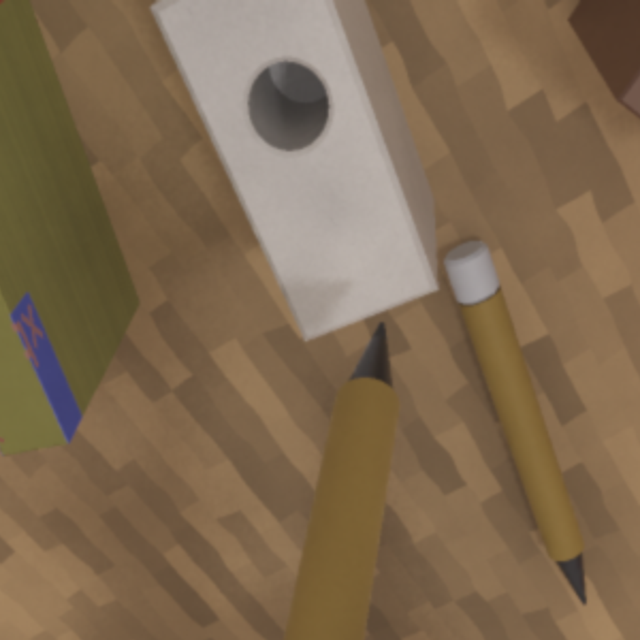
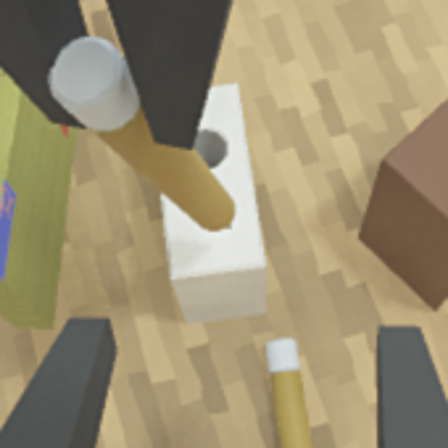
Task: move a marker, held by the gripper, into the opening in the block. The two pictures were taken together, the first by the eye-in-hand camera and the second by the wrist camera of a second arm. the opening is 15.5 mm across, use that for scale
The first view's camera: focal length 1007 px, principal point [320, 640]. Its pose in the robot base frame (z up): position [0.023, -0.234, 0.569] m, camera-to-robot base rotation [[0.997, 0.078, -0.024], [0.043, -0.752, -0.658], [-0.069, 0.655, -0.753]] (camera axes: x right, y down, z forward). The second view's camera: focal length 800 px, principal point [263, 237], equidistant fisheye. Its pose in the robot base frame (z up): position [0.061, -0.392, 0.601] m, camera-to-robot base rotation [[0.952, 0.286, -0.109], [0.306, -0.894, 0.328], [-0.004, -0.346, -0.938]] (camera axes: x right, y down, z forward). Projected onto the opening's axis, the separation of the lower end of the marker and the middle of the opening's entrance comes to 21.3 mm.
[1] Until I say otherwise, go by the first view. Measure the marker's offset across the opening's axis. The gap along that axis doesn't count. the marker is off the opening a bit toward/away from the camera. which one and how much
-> away, 29 mm

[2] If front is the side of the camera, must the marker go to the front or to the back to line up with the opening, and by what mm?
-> To the front, 29 mm.

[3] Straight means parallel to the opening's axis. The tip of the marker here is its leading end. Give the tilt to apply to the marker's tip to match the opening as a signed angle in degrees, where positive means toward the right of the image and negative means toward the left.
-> -3°

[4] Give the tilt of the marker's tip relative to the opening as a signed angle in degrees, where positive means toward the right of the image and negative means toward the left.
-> +3°

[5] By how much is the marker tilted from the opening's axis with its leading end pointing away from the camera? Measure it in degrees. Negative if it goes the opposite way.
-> -12

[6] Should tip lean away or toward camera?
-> away

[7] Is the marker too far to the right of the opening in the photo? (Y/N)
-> Y
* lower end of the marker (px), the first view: [381, 324]
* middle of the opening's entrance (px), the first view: [288, 108]
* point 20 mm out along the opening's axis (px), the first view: [277, 138]
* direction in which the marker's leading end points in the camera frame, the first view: [0.15, -0.79, 0.60]
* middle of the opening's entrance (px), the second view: [204, 148]
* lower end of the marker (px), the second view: [230, 227]
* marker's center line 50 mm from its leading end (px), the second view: [192, 187]
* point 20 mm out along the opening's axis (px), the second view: [199, 120]
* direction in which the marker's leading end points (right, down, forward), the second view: [0.13, 0.17, 0.98]
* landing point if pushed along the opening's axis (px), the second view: [233, 250]
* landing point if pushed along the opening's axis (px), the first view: [384, 281]

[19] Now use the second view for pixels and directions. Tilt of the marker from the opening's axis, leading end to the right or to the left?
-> right

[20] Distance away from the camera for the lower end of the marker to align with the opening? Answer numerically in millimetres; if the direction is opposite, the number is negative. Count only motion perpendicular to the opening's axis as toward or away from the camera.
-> 38

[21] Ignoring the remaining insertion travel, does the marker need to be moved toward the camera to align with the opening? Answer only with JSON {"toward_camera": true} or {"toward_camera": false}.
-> {"toward_camera": false}
